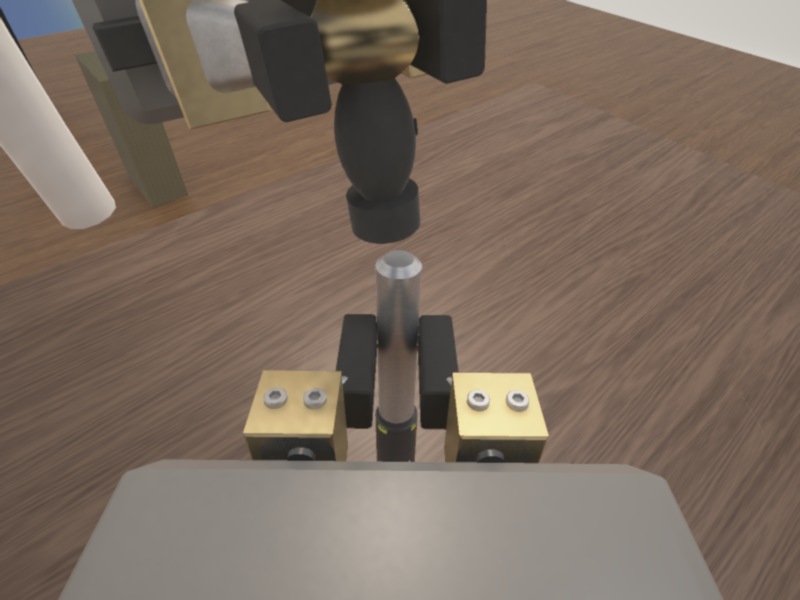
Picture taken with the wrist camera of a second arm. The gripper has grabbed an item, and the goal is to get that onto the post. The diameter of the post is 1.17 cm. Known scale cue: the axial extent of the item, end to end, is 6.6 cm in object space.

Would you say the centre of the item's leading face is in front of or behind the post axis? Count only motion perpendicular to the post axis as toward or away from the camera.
In front

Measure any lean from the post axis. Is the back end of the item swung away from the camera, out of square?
No

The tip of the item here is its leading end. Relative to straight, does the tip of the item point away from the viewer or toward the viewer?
away

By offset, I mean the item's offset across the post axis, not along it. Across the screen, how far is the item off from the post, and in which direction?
3 mm to the left

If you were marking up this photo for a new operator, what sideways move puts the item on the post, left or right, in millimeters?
Right, 3 mm

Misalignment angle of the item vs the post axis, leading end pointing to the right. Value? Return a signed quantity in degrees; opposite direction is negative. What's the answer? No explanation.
6

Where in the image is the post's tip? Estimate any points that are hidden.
(398, 258)

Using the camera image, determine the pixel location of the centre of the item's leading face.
(386, 224)

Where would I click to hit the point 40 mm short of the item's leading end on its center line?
(362, 30)

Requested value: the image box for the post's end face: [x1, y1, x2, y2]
[383, 250, 414, 267]

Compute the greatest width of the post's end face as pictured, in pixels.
31 px

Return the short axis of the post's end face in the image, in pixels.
17 px

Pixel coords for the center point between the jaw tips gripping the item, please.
(385, 54)

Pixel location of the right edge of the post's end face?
(414, 258)

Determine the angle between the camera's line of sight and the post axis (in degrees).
56°

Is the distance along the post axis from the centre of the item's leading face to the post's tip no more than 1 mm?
No

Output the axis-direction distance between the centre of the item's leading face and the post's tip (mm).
11 mm

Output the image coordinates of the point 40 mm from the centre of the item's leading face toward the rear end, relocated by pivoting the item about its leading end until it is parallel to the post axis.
(385, 27)

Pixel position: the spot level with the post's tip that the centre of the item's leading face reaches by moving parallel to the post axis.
(386, 265)

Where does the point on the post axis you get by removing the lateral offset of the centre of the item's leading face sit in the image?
(399, 218)

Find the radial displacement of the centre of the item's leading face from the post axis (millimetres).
4 mm
